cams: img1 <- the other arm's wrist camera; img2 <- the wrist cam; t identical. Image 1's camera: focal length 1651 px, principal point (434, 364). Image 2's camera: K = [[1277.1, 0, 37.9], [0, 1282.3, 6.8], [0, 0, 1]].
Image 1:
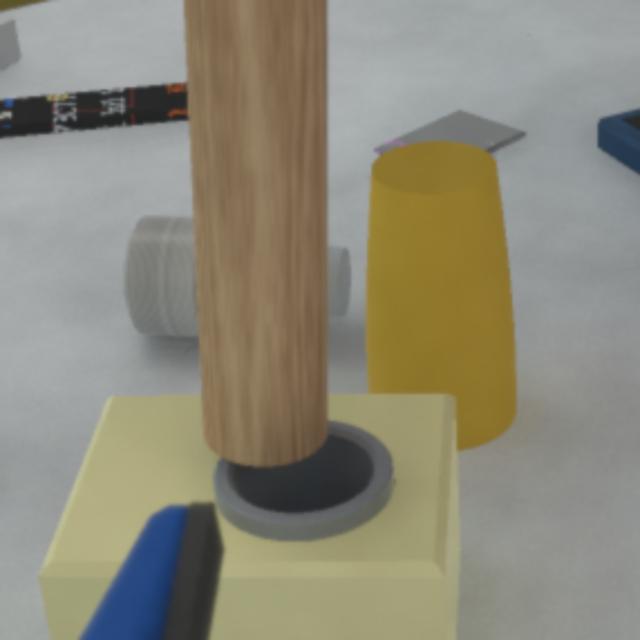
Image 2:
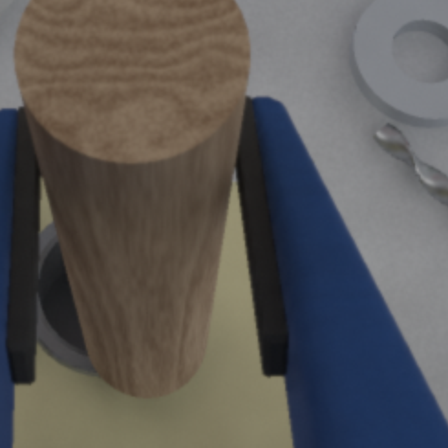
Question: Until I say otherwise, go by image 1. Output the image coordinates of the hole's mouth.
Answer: (303, 467)

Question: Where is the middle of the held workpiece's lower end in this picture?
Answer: (265, 431)

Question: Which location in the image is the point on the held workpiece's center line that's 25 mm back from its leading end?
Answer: (262, 286)

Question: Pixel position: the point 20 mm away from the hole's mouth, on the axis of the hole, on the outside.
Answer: (292, 352)

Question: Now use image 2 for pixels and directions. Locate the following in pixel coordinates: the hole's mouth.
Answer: (104, 285)

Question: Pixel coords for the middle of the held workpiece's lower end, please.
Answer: (145, 335)

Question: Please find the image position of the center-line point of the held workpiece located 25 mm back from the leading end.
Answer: (144, 296)

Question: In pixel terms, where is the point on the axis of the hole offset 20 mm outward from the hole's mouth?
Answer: (108, 251)

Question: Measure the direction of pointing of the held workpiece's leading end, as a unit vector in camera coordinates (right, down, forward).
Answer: [0.09, 0.44, 0.89]

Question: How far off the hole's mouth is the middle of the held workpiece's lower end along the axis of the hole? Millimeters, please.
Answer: 1.3 mm

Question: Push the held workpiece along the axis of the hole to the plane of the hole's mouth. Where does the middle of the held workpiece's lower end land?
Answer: (145, 337)

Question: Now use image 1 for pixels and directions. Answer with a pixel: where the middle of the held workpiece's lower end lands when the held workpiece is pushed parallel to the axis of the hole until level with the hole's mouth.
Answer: (266, 438)

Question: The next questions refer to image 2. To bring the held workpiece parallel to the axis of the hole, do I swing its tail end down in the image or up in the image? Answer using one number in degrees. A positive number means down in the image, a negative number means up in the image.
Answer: -0.2

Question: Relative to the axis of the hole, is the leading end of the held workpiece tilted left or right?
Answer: Right

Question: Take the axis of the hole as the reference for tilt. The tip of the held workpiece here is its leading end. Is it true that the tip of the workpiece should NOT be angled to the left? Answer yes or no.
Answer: no

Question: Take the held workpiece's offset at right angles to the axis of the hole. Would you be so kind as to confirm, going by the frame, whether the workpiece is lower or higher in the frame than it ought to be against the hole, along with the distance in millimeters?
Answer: Lower, 8.0 mm

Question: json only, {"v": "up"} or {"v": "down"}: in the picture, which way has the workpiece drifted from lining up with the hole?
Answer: {"v": "down"}

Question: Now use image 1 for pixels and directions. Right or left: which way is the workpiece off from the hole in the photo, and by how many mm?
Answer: Left, 5.0 mm

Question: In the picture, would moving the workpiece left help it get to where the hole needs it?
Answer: No
